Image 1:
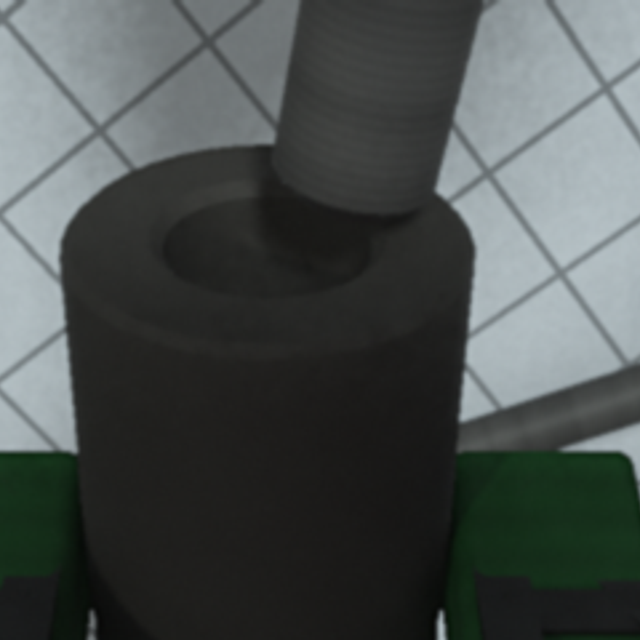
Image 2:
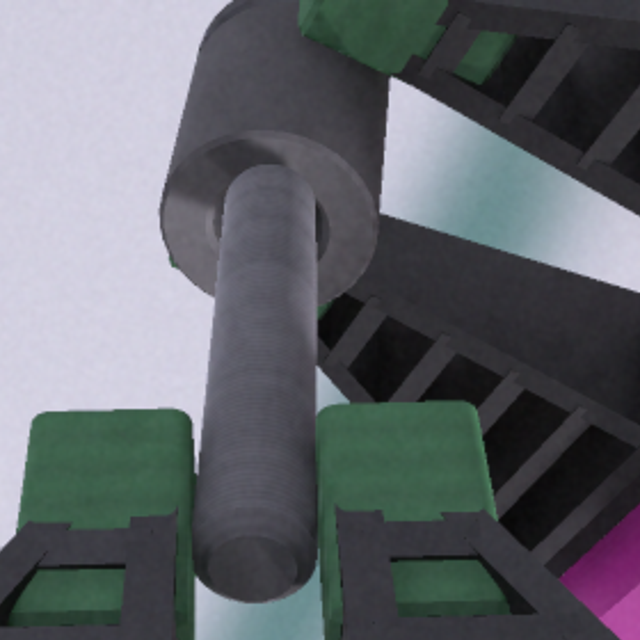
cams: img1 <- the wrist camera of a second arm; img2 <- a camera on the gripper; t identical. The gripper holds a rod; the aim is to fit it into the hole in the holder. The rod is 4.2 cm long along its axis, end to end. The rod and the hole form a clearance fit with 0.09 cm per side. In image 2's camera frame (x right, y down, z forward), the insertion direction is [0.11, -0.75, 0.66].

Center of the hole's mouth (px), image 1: [267, 235]
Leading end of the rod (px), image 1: [348, 194]
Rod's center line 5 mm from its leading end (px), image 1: [374, 78]
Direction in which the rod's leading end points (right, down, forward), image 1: [-0.16, 0.72, 0.67]
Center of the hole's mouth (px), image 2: [267, 230]
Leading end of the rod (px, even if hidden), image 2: [270, 200]
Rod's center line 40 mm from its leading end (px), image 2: [253, 545]
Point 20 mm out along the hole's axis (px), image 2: [238, 407]
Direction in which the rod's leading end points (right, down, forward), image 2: [0.03, -0.65, 0.76]
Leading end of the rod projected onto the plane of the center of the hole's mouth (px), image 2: [271, 191]
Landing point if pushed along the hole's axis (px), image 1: [347, 220]
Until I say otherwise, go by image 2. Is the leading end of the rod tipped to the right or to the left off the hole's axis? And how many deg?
Left, 3 degrees
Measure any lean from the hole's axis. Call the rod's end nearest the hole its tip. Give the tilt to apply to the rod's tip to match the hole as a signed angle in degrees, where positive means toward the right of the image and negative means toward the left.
+3°
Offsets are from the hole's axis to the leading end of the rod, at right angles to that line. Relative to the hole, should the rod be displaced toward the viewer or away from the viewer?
Away from the viewer
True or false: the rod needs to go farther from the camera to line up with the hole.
True
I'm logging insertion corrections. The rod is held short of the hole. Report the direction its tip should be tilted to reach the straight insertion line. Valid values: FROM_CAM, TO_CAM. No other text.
TO_CAM
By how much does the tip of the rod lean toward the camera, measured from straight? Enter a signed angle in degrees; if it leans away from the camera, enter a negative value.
-9°
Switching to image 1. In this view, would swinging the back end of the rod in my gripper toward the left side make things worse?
No
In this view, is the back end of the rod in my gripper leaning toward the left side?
No
